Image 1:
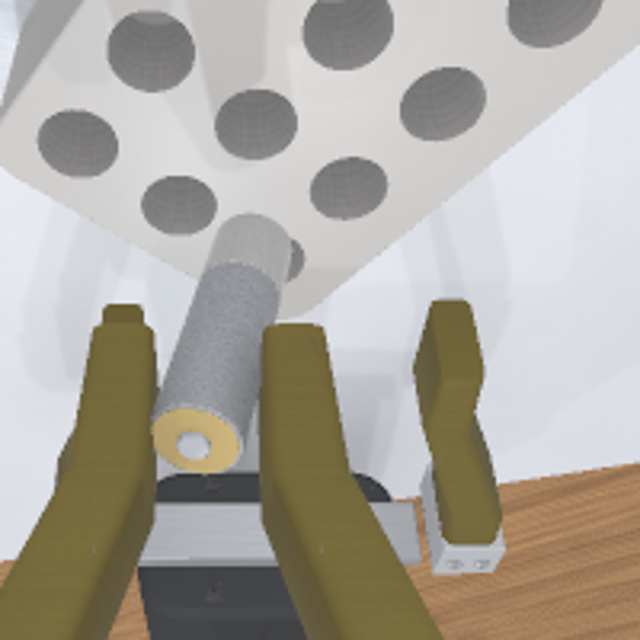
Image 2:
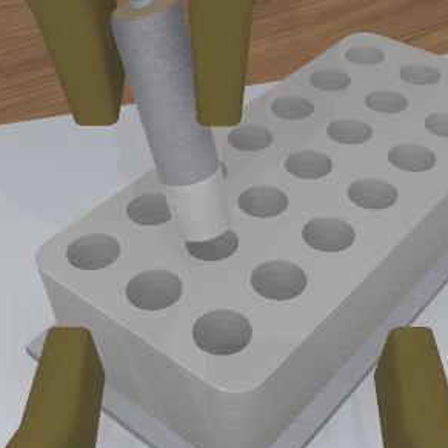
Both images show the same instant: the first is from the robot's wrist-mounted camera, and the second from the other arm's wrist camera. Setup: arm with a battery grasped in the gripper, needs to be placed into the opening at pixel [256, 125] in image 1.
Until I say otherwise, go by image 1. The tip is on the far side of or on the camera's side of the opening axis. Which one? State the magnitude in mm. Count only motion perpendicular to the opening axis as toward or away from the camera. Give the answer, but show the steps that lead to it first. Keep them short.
Image 1: tip at x=253, y=246, opening at x=256, y=125
Image 2: tip at x=205, y=226, opening at x=211, y=242
Let g be the gap along the axis, d the offset away from image 1's camera, and s the offset to the right in image 1
s ≈ -1.6 mm
In image 1 it looks 21.0 mm out along the axis: 0.56 g + 0.83 d + 0.01 s = 21.0
In image 2 it looks 4.1 mm out along the axis: 0.75 g - 0.66 d = 4.1
Solving: g = 17.4 mm, d = 13.6 mm
Answer: 13.6 mm to the far side
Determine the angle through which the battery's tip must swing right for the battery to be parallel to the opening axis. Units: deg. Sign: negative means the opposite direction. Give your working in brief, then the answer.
Tip at x=253, y=246
50 mm back along its center line: x=194, y=442
If it were straight, that would be at x=263, y=474
The difference has a component of 65.9 px left
At about 6.93 px/mm, that's 65.9 / 6.93 = 9.5 mm
Its back end leans asin(9.5 / 50) = 11° that way, so its tip points right
Answer: -11
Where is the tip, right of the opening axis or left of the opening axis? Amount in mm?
1.6 mm left
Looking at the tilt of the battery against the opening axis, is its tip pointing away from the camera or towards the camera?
Away
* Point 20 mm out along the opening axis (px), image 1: x=260, y=194
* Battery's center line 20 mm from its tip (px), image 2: x=184, y=151
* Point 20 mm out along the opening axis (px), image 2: x=209, y=183
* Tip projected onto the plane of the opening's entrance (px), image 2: x=207, y=276
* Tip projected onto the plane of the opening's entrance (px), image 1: x=250, y=186
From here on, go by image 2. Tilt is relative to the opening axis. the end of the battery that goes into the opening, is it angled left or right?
right
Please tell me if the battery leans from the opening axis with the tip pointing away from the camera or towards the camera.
Towards
